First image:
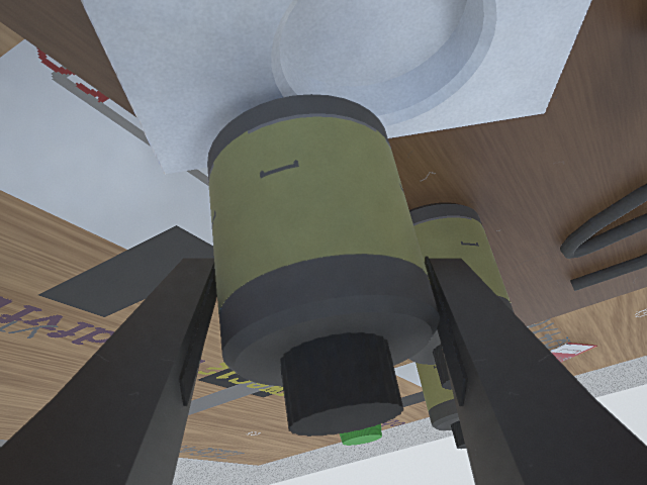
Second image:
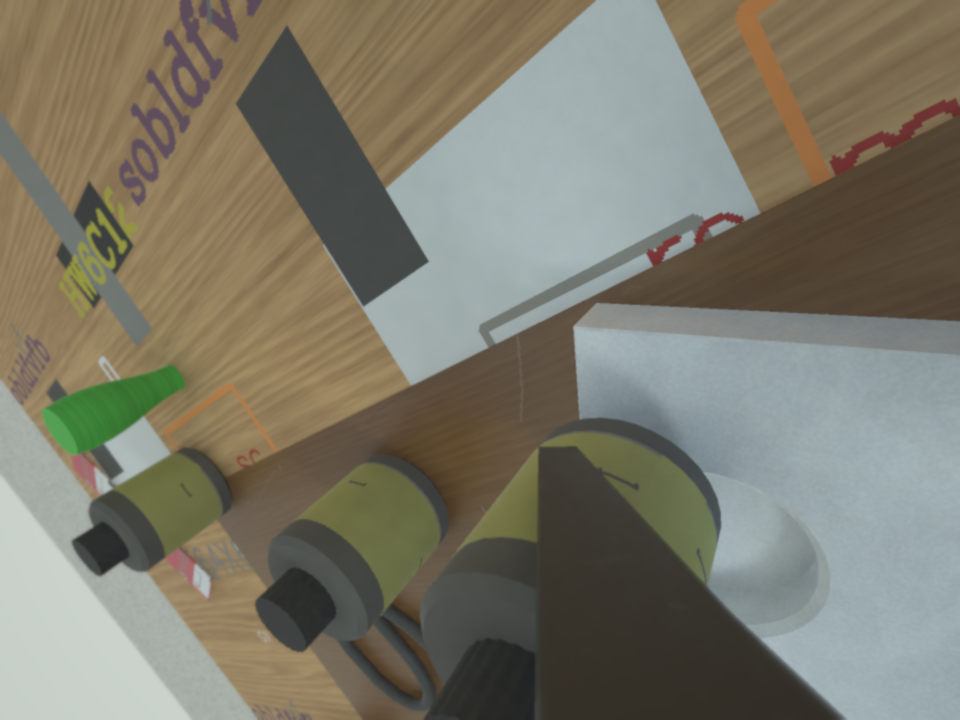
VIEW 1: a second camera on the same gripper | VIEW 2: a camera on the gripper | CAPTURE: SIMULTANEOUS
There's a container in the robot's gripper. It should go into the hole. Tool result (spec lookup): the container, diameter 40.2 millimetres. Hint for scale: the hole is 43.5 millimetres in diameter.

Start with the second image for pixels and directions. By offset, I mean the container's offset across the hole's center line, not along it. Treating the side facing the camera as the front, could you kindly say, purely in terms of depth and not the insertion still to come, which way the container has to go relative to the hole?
Toward the back
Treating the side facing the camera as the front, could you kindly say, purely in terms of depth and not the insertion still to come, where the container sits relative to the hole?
In front of it
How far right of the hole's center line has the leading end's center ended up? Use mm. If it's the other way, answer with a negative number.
-20.8
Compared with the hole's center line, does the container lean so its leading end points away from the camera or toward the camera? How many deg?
0.0°
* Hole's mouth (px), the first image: (383, 51)
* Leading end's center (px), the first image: (298, 153)
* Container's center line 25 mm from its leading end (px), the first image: (315, 249)
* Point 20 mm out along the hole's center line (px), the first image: (406, 123)
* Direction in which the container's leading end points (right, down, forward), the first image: [-0.16, -0.85, 0.50]
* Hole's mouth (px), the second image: (707, 557)
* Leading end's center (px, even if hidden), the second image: (621, 495)
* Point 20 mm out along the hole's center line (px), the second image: (689, 627)
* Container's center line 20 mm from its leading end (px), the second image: (588, 560)
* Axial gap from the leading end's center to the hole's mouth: 10.1 mm
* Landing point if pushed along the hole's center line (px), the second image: (634, 468)
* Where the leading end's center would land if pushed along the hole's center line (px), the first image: (291, 120)
